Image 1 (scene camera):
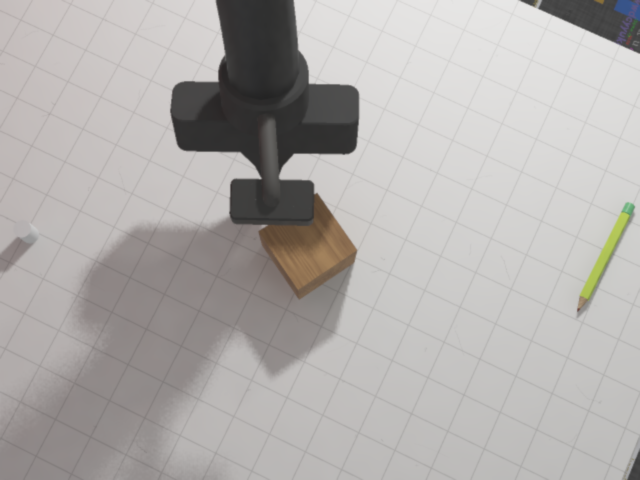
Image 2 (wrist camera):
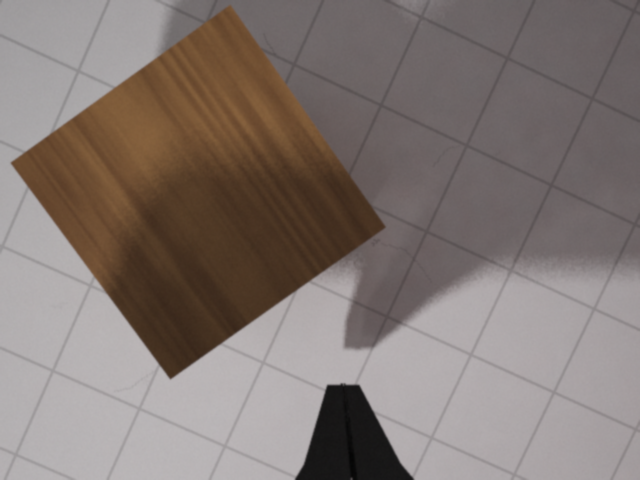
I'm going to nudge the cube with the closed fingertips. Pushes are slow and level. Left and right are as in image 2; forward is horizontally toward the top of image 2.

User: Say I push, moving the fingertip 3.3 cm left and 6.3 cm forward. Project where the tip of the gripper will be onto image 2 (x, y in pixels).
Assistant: [246, 215]

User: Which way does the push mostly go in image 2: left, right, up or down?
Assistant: up

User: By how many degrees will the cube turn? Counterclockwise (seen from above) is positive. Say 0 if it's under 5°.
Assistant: 0
